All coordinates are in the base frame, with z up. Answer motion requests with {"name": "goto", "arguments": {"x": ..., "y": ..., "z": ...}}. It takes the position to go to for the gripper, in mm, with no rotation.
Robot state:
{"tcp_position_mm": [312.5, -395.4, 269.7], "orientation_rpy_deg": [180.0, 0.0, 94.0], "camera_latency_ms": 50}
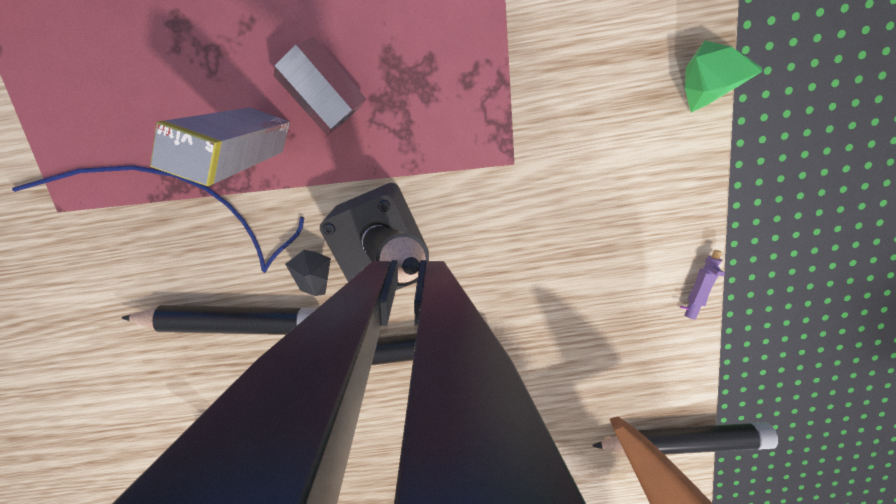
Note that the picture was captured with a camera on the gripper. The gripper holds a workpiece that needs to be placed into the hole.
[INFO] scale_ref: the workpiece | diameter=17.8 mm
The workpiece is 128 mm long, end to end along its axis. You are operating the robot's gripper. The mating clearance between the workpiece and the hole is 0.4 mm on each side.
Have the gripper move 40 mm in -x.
{"name": "goto", "arguments": {"x": 272.5, "y": -395.4, "z": 269.7}}
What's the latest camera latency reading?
50 ms
